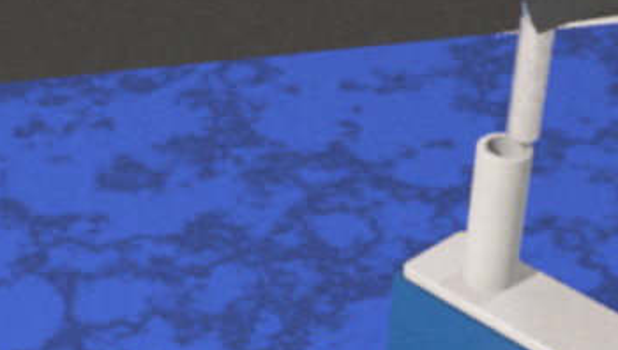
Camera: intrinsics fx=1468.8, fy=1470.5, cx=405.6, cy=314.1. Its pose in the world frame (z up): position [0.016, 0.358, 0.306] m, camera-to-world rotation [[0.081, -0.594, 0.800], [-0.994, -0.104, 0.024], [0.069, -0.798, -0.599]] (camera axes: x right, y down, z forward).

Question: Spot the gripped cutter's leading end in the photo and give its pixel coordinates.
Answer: (522, 136)
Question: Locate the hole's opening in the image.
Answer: (505, 146)
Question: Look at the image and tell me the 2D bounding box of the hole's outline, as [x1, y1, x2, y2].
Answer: [485, 136, 525, 157]
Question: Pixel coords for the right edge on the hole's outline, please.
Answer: (525, 149)
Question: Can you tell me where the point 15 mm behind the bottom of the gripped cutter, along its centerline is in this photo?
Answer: (528, 87)
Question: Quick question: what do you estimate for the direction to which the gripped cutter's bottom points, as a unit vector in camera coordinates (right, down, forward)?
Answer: [-0.07, 0.79, 0.60]
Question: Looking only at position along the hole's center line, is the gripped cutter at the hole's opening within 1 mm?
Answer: no
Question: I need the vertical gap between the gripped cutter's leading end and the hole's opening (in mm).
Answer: 3.0
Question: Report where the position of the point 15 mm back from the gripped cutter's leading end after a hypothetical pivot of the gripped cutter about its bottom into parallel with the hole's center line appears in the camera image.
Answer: (528, 87)
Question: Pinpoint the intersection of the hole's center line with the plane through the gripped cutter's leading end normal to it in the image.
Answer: (506, 136)
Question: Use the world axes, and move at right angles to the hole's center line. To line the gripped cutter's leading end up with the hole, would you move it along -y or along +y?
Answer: +y
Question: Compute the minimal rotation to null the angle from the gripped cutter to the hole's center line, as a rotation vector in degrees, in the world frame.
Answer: [0, 0, 0]
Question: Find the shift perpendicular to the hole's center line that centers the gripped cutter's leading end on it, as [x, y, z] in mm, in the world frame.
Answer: [-0.9, 4.2, 0.0]
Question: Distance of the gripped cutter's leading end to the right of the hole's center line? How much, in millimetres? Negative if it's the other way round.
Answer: +4.2
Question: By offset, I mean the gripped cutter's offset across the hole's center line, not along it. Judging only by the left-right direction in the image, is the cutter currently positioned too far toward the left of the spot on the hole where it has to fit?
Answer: No
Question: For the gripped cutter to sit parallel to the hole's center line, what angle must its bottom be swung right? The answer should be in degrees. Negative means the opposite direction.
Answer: 0
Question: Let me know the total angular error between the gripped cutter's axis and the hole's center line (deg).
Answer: 0
